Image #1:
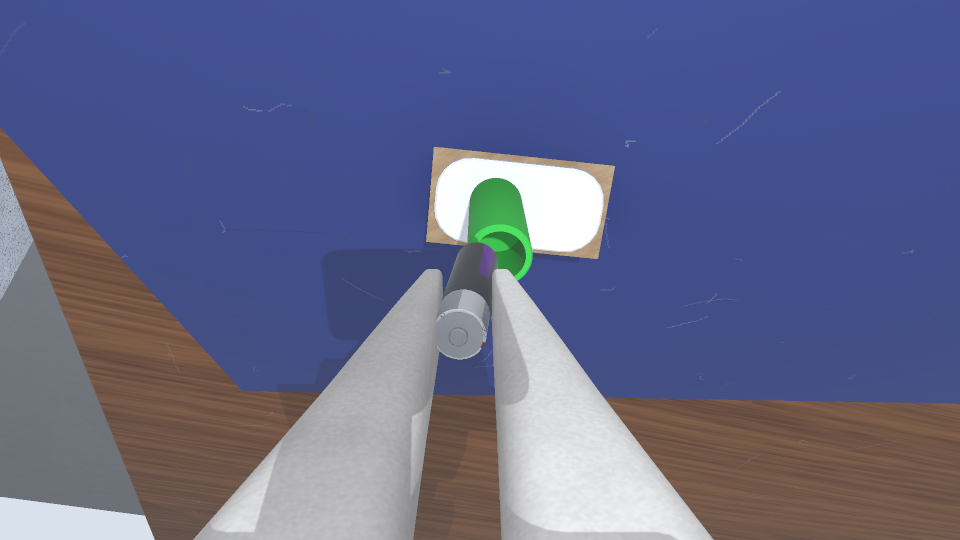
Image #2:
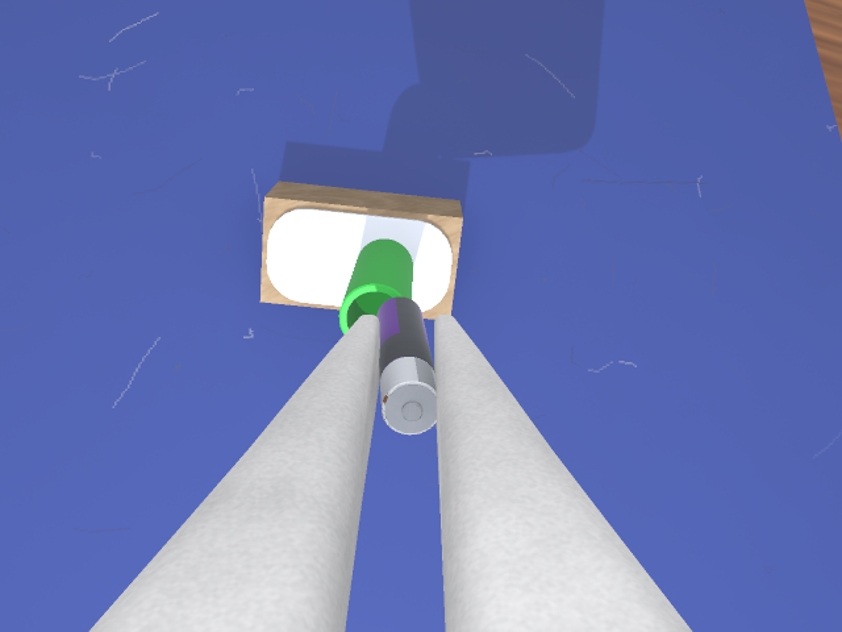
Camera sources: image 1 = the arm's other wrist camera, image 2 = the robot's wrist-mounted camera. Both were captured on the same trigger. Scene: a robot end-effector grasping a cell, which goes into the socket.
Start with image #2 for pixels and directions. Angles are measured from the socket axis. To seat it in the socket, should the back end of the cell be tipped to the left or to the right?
left
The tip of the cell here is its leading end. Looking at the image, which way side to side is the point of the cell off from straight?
Left
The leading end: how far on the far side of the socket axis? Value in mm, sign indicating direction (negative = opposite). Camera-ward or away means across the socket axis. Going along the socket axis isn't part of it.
-1.7
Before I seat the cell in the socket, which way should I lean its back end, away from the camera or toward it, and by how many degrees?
Toward the camera, by 2 degrees.
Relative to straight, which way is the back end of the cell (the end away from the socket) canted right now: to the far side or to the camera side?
Far side
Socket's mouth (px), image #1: (499, 256)
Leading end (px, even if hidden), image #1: (477, 261)
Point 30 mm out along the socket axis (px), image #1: (503, 306)
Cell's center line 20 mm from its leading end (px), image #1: (470, 290)
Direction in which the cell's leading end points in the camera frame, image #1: [0.08, -0.33, 0.94]
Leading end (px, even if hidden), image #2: (399, 317)
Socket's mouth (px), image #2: (375, 319)
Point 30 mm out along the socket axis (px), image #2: (365, 368)
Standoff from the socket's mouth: 1.6 mm
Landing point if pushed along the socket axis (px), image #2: (399, 315)
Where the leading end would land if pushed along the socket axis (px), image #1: (477, 259)
